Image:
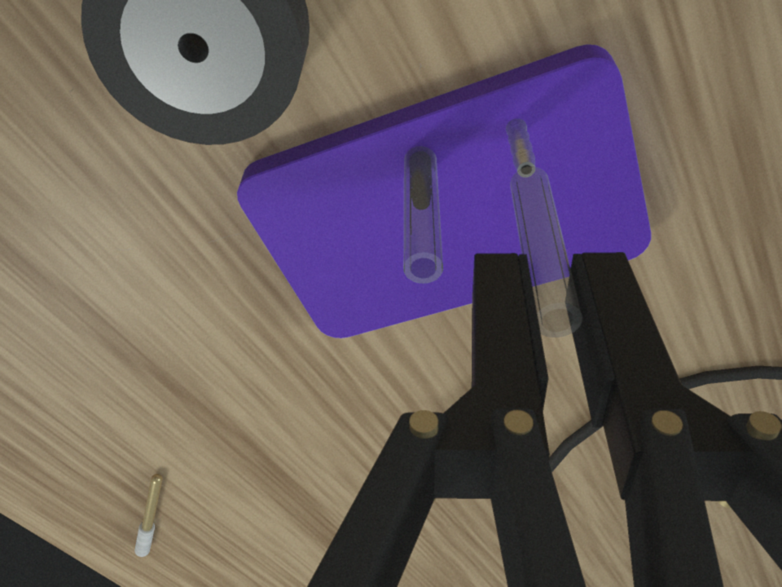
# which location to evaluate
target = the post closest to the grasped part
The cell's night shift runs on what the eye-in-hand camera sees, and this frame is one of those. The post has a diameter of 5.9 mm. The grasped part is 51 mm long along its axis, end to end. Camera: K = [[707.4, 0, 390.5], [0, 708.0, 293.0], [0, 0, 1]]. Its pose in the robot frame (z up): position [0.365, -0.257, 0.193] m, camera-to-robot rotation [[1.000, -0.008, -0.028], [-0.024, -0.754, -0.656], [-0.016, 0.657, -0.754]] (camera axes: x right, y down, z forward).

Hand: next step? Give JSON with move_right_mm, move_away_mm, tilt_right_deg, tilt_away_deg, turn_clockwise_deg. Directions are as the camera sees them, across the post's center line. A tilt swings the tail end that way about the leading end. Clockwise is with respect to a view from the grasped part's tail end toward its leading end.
{"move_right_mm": 0.1, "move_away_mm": 0.5, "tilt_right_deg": 1, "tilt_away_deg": 0, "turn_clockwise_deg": 0}
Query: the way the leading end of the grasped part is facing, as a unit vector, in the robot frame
[0.02, 0.01, -1.00]
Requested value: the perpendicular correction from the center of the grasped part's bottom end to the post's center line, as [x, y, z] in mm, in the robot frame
[0.2, -0.4, 0.0]
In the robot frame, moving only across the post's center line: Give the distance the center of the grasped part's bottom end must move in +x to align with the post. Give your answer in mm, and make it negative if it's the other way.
0
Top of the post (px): [526, 169]
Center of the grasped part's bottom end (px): [529, 182]
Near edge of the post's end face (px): [524, 162]
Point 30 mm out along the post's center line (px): [543, 238]
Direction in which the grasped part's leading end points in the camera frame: [0.03, -0.66, 0.75]
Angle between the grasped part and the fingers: 0°
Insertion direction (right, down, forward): [0.02, -0.66, 0.75]
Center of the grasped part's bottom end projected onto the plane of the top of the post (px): [525, 168]
